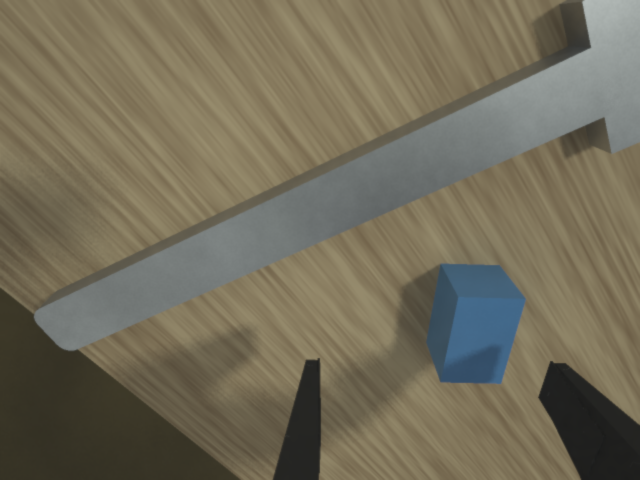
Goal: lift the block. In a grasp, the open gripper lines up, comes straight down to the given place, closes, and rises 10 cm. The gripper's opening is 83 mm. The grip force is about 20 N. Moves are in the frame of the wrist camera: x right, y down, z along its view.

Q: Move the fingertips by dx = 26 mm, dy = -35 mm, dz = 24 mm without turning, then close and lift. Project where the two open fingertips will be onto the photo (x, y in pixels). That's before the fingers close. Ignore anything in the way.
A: (380, 274) and (575, 278)

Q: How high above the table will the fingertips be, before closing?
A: 11 mm

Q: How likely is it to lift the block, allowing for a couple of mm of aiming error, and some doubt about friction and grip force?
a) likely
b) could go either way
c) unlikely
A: a

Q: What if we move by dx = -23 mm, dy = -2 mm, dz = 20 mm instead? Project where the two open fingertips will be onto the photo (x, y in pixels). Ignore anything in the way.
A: (263, 356) and (463, 359)

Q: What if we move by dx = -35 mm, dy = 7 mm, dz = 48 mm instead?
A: (246, 360) and (420, 362)
